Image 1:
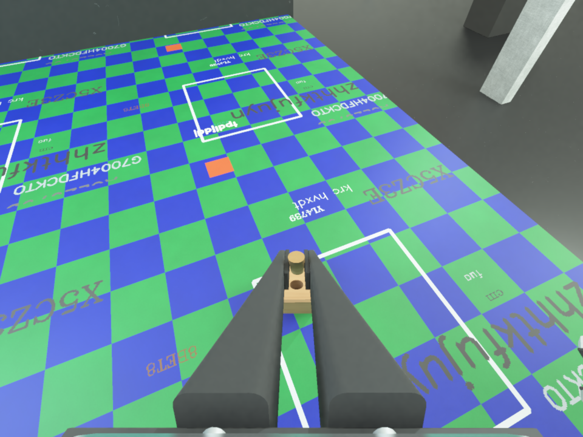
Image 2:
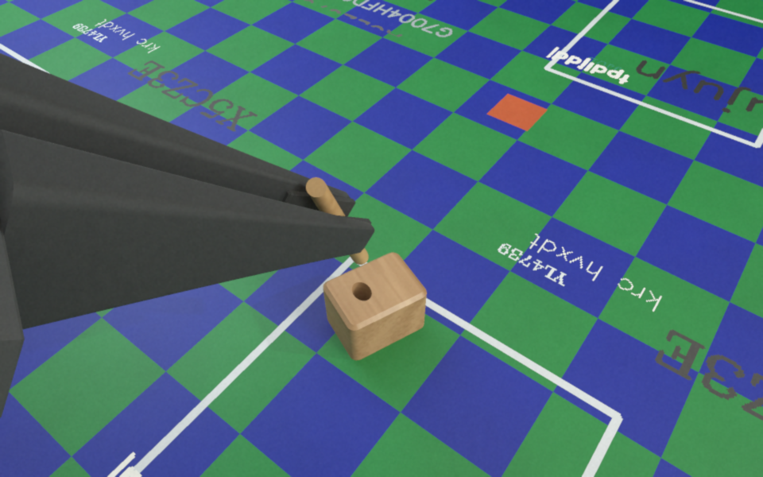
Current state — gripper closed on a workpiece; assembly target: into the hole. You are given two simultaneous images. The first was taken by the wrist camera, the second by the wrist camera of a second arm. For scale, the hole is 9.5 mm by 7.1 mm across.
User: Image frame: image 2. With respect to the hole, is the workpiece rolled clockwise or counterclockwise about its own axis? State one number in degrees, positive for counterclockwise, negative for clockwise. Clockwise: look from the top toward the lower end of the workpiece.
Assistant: 0

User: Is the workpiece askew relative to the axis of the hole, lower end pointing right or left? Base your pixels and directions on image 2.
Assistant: right

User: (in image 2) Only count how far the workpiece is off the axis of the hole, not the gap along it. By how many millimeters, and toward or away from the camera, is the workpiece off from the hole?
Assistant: 1 mm toward the camera.

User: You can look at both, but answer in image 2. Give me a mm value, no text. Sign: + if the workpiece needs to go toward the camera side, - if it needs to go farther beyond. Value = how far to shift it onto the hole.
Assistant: -1

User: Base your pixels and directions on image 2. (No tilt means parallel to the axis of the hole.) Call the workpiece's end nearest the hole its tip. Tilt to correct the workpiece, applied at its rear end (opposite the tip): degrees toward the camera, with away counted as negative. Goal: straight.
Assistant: -7°

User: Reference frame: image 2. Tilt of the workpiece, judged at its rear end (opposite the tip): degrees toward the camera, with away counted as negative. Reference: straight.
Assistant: 7°

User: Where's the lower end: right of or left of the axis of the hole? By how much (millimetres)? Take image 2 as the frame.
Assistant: 0 mm
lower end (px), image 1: (297, 270)
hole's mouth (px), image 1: (296, 284)
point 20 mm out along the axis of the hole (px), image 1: (296, 271)
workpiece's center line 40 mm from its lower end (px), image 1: (296, 257)
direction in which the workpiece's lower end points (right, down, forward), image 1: [0.03, 0.33, 0.94]
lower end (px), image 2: (359, 255)
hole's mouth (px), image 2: (361, 291)
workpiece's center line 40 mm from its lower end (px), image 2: (317, 189)
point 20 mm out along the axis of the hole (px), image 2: (359, 258)
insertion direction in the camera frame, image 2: [0.00, 0.65, 0.76]
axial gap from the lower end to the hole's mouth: 23 mm
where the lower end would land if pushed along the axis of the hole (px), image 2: (361, 293)
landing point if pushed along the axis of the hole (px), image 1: (297, 285)

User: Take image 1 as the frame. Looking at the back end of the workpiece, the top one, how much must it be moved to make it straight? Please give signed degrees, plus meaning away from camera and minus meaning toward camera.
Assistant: +18°

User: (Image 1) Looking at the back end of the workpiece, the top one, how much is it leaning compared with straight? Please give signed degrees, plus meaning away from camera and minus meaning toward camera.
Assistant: -18°
